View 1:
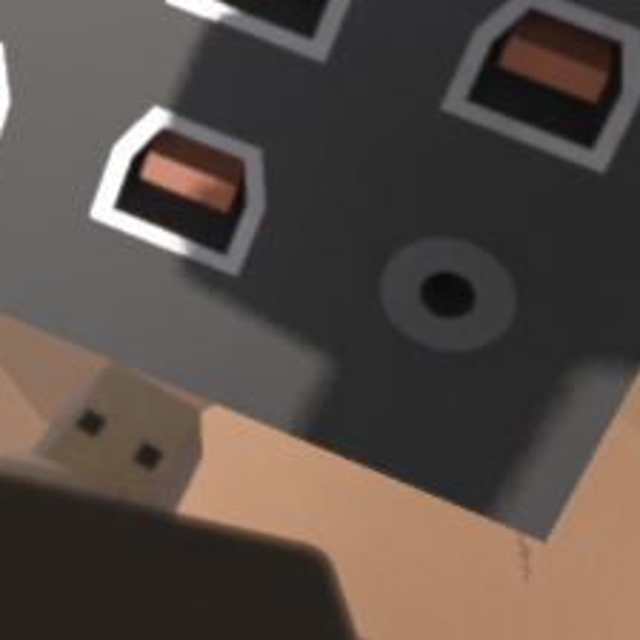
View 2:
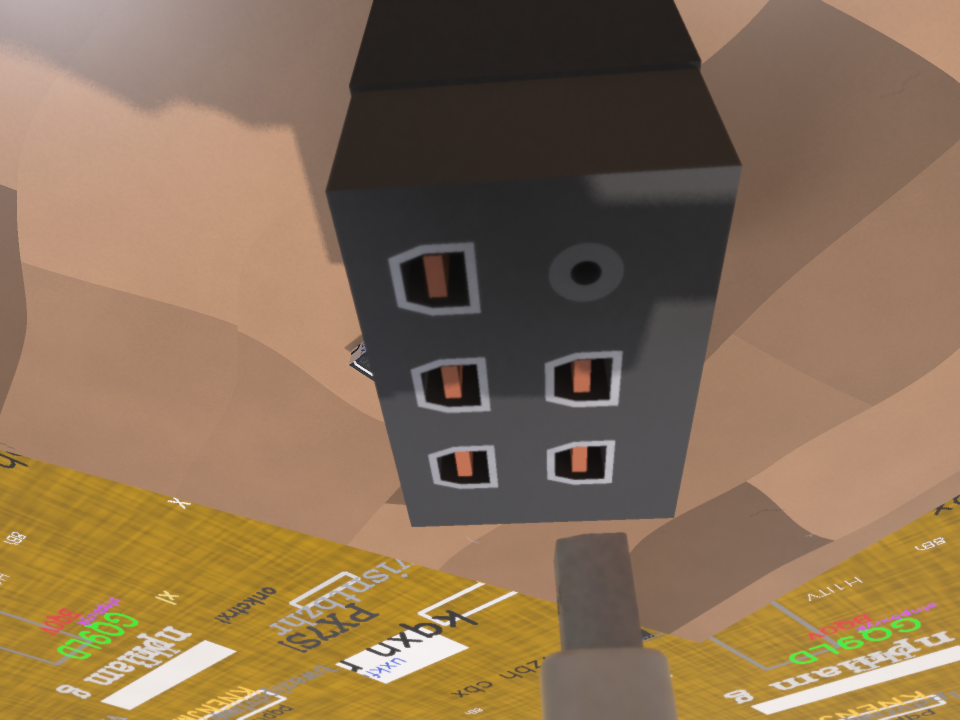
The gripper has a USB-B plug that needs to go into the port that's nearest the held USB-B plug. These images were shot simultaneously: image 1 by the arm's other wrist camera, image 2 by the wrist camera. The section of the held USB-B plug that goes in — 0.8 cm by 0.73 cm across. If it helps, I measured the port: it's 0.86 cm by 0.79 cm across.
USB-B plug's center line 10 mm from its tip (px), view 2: [599, 641]
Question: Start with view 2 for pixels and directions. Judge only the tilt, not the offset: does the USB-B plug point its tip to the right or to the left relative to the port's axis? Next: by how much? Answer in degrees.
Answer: 0°
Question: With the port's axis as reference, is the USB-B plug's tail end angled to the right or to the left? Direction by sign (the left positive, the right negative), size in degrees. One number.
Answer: 0
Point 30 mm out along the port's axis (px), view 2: [606, 579]
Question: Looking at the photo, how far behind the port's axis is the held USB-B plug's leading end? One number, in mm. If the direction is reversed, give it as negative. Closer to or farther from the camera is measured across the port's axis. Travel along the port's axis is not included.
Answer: -3
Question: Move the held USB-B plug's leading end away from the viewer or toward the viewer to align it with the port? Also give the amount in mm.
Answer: 3 mm away
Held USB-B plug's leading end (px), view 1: [138, 428]
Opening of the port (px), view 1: [185, 188]
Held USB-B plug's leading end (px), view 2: [588, 547]
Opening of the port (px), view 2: [582, 380]
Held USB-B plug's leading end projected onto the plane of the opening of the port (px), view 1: [238, 183]
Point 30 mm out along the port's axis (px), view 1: [65, 452]
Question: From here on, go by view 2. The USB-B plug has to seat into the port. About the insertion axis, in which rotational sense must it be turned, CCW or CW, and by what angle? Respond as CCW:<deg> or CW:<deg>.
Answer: CCW:2
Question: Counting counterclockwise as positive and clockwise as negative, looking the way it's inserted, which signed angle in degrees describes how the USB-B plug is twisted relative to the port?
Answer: -2°
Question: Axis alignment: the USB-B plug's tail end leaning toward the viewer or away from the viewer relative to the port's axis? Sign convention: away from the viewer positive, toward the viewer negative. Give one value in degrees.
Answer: +8
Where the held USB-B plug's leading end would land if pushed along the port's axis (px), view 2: [568, 364]
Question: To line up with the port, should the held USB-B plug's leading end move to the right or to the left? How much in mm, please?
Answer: 2 mm right
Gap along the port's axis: 28 mm
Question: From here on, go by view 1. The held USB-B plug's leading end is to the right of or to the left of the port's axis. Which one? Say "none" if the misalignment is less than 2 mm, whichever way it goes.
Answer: Right
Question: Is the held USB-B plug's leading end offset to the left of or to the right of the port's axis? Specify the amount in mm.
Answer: 3 mm right
